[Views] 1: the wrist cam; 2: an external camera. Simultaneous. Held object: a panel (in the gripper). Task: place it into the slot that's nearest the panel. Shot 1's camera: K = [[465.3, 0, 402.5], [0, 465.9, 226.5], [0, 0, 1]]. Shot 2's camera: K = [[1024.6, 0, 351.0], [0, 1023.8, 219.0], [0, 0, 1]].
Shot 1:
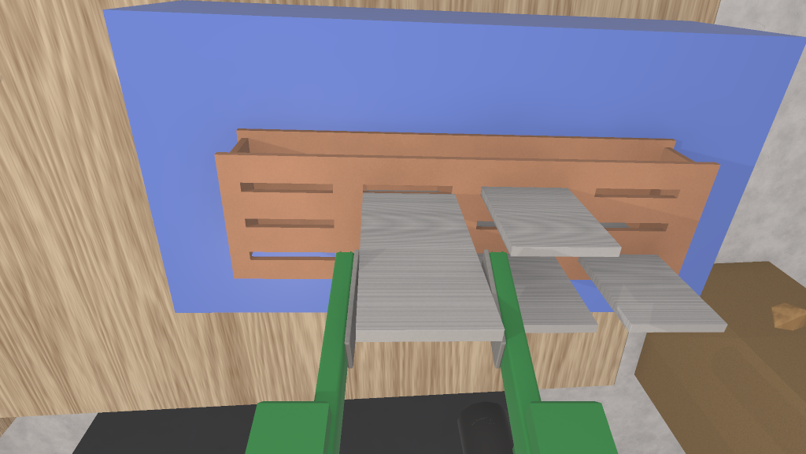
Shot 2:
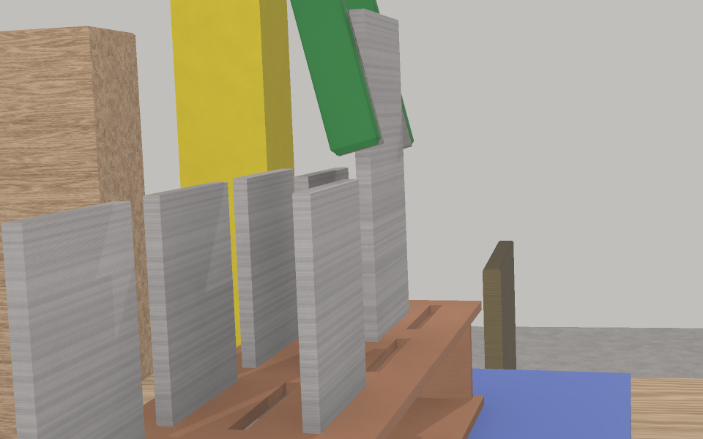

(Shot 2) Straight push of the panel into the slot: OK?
Yes. It's lined up and straight, so guide it straight in.
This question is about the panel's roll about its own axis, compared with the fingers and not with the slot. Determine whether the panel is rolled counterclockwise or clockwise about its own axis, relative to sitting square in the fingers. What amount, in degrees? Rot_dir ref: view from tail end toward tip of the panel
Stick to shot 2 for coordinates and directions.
2° clockwise
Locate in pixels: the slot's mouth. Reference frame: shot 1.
[407, 189]
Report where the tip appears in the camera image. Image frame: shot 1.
[408, 197]
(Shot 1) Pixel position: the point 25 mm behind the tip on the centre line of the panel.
[413, 226]
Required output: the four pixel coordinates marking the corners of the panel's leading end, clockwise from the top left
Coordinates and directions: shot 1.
[362, 192], [454, 193], [454, 202], [362, 201]
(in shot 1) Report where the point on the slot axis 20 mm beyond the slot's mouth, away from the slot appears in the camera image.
[410, 210]
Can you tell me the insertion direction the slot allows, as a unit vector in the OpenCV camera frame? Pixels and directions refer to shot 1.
[-0.05, -0.47, 0.88]
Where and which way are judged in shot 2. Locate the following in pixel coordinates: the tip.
[387, 326]
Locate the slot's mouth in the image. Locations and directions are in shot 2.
[388, 353]
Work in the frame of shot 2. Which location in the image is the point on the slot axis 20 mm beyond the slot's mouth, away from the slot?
[386, 281]
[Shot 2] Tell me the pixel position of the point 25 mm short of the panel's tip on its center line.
[384, 235]
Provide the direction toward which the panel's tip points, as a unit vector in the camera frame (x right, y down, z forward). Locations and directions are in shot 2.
[0.04, 0.99, 0.11]
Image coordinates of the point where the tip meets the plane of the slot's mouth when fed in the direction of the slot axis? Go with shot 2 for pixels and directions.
[388, 353]
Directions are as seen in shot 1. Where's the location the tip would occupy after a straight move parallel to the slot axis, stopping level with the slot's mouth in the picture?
[407, 190]
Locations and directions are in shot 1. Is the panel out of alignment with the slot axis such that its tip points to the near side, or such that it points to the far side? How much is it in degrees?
0°
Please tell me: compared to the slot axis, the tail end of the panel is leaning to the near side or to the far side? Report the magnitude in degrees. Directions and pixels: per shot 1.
0°
